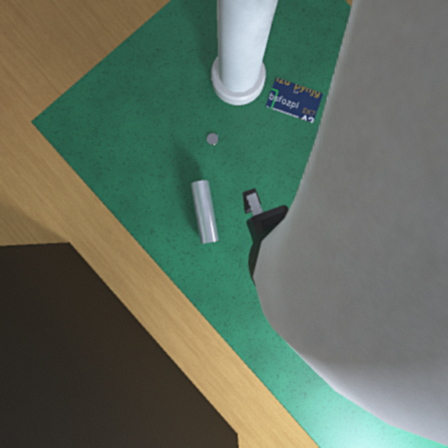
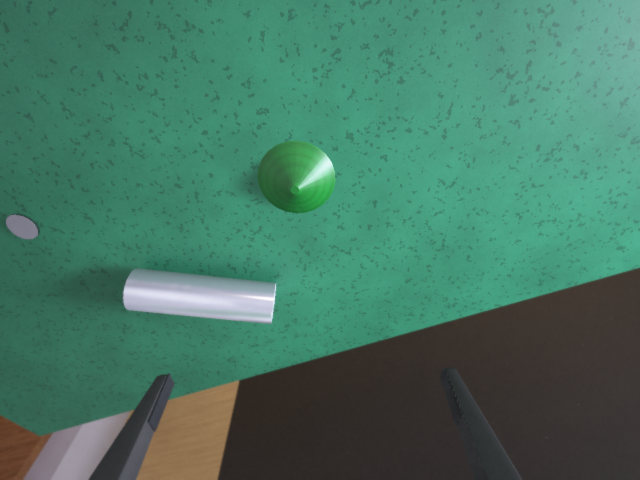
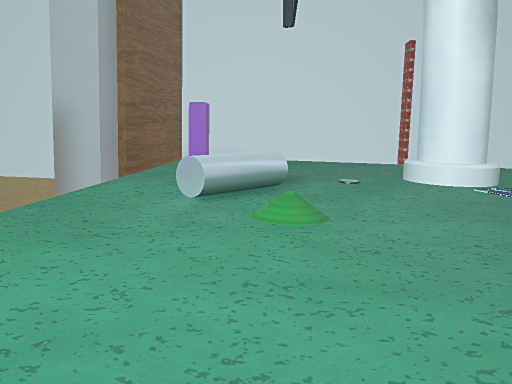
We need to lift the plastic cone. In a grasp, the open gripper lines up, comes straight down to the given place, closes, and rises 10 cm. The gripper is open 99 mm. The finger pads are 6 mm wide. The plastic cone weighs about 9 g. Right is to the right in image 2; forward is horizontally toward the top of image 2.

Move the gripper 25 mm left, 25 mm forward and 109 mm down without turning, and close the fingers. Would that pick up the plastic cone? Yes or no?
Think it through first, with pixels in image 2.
Open fingertips: [186, 188] and [352, 182]
Their height above the table: 8 mm
Way in: clear.
The fingers overlap it by 7 mm from their tips.
They meet a corner or a slope.
That's too steep for friction to hold.
Answer: No
